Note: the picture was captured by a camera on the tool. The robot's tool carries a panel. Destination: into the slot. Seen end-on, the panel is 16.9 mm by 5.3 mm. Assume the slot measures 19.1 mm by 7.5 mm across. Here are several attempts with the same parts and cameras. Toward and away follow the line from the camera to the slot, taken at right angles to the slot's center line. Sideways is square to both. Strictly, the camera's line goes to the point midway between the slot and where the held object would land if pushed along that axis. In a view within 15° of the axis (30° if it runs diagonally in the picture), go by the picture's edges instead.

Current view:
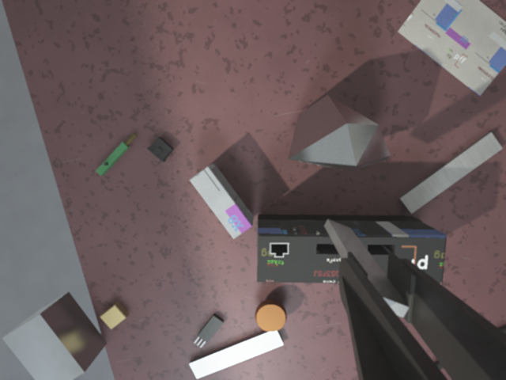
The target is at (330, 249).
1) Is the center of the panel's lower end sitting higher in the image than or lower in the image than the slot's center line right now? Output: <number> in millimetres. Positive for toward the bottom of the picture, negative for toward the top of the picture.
-19.2
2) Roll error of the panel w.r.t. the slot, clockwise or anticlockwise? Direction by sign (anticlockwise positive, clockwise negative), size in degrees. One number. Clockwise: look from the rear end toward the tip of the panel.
-22
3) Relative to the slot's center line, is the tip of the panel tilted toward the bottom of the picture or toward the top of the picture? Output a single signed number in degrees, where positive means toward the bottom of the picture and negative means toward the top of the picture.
-5
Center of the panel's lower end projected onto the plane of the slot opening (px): (333, 222)
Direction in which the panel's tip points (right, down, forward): [0.02, -0.24, 0.97]

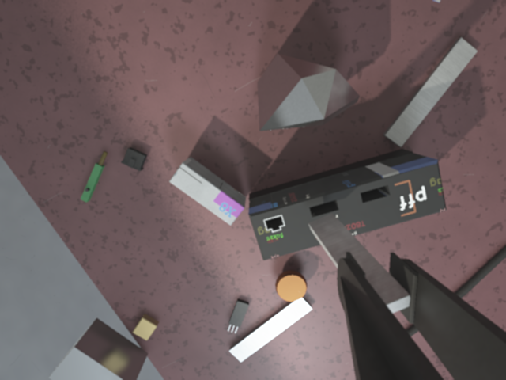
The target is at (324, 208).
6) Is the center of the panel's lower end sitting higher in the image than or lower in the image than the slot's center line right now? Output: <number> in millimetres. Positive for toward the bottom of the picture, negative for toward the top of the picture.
5.1
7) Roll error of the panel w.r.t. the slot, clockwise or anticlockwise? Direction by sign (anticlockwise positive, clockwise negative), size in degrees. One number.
5
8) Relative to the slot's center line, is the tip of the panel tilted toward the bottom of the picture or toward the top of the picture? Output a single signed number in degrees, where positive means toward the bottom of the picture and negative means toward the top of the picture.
-4
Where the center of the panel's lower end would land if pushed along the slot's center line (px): (318, 215)
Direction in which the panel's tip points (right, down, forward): [-0.12, -0.30, 0.95]

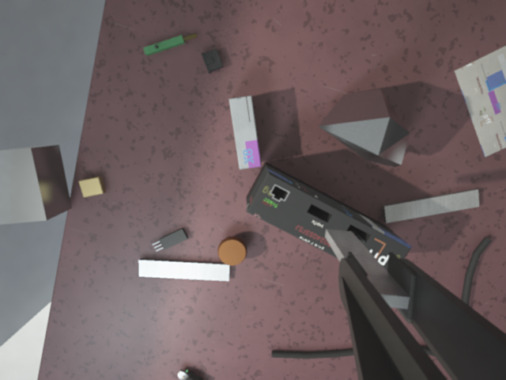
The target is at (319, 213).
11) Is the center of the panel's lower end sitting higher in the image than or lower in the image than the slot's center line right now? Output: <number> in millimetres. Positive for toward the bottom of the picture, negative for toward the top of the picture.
2.4
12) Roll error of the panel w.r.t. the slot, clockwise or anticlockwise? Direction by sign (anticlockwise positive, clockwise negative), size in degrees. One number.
23
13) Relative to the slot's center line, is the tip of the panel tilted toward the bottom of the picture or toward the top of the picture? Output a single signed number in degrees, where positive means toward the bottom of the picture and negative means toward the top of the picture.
2
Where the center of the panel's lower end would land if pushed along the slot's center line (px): (324, 216)
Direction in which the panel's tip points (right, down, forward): [0.03, -0.17, 0.99]

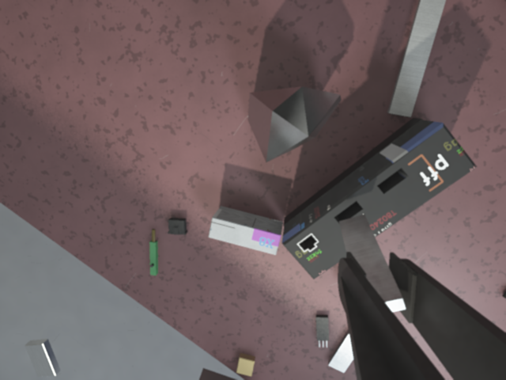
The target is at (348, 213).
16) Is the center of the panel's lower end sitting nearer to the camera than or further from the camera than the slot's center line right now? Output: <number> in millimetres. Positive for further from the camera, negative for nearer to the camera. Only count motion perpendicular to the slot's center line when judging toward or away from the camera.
1.8
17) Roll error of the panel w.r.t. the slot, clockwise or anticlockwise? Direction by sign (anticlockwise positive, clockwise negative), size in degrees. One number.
-21
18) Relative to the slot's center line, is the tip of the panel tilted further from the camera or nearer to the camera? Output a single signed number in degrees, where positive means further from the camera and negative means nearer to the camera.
-2
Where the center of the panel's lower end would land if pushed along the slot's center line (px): (350, 215)
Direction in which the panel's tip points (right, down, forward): [0.15, -0.30, 0.94]

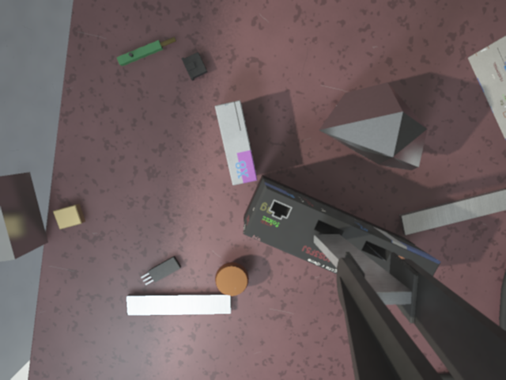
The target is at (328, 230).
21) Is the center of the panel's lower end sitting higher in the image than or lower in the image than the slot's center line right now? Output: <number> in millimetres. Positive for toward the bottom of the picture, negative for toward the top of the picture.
4.8
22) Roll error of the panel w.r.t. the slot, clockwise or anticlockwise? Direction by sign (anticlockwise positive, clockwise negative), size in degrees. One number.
24
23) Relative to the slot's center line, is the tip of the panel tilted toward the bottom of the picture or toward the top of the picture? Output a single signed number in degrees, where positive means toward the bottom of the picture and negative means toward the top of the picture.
2
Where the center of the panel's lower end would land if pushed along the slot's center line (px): (325, 237)
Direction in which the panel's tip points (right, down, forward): [-0.07, -0.12, 0.99]

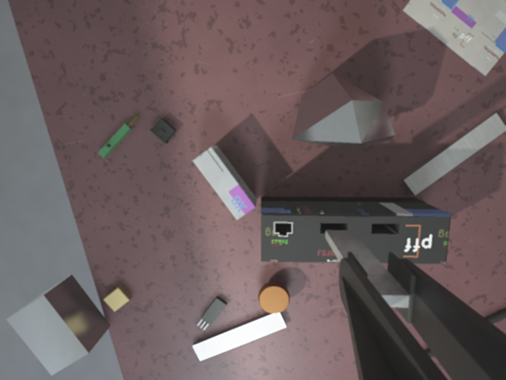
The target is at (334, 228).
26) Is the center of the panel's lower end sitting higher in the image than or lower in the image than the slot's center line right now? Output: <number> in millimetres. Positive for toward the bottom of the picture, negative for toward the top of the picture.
0.0
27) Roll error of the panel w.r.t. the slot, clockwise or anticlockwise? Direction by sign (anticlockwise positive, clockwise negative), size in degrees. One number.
0
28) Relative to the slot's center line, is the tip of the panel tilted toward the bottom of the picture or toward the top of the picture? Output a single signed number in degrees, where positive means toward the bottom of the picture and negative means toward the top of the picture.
0
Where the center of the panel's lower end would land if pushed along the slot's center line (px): (334, 228)
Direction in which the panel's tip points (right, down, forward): [0.03, -0.17, 0.99]

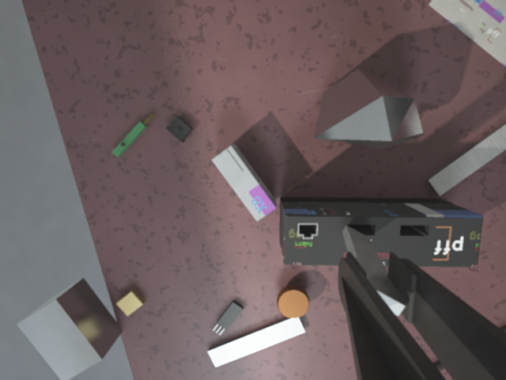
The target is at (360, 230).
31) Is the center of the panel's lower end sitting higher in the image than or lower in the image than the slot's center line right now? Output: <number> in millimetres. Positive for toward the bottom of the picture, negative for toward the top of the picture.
1.7
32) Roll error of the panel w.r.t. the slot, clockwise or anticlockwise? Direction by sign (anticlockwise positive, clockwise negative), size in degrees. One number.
-27
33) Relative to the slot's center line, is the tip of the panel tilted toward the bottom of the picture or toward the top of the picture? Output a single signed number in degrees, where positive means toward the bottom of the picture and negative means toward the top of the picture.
0
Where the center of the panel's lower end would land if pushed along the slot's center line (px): (353, 232)
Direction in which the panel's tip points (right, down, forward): [0.18, -0.16, 0.97]
